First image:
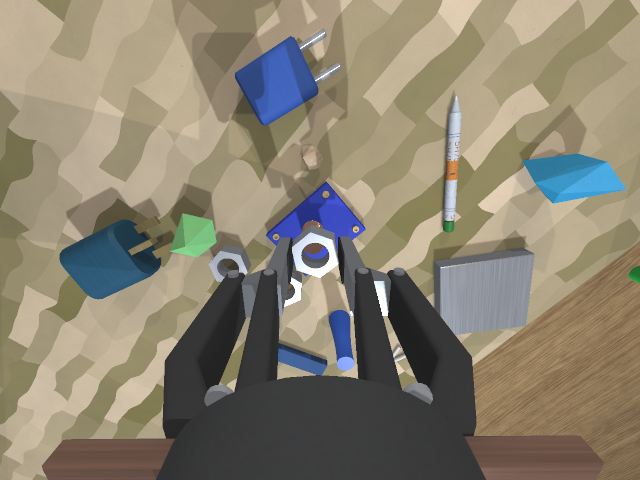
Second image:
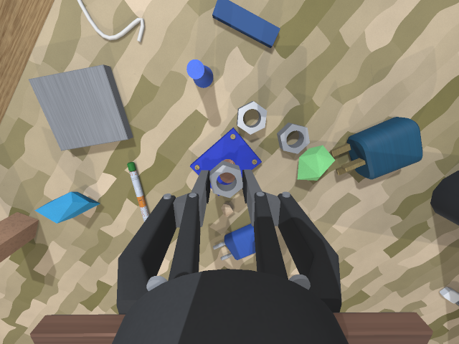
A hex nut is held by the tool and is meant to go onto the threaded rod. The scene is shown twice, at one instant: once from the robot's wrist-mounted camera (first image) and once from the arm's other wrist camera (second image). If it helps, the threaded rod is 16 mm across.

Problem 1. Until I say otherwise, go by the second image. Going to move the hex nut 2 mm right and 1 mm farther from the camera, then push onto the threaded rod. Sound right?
No. Tilt the hex nut's back end 2.4° left, pivoting on its leading end. Then make that move, and slide it straight on.
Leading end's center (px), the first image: [316, 246]
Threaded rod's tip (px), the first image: [312, 243]
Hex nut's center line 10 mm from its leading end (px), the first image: [315, 253]
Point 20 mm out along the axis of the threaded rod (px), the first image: [312, 255]
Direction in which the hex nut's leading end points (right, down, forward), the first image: [0.05, -0.37, 0.93]
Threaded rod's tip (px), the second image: [228, 175]
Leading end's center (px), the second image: [225, 176]
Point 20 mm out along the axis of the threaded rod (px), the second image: [228, 184]
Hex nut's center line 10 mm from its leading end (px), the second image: [226, 180]
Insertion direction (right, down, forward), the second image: [0.01, -0.35, 0.94]
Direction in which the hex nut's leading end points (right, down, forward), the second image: [-0.03, -0.33, 0.94]
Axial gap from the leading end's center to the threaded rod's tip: 4 mm
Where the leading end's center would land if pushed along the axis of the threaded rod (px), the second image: [225, 174]
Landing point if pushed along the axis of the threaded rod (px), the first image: [316, 244]
